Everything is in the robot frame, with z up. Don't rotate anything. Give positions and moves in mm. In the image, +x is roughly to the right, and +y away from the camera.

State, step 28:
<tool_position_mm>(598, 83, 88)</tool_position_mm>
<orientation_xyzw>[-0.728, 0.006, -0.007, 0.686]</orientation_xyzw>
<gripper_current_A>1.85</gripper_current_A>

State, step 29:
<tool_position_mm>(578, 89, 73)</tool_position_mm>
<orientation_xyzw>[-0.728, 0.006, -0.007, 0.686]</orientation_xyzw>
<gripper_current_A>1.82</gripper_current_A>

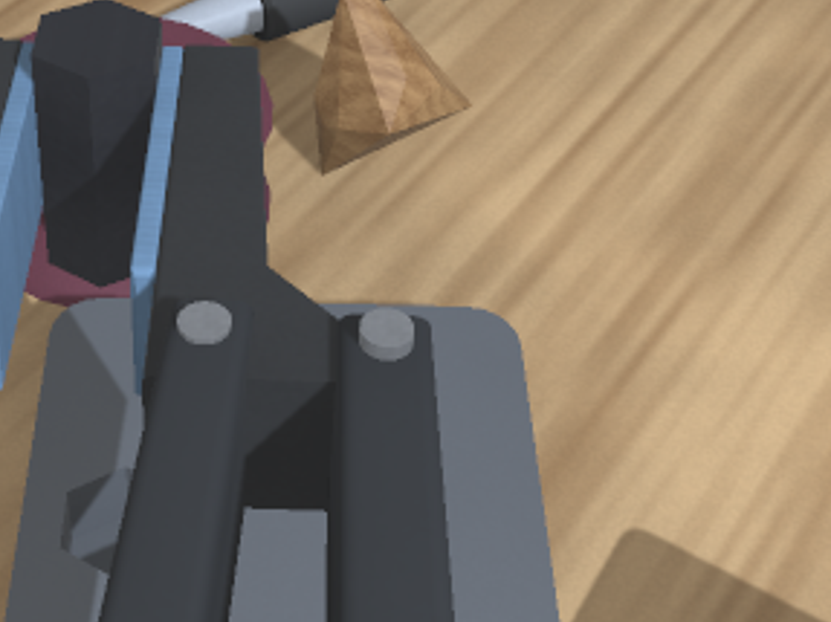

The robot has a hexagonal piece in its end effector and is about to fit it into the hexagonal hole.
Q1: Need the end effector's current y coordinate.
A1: 89
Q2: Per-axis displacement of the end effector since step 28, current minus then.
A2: (-20, 6, -15)
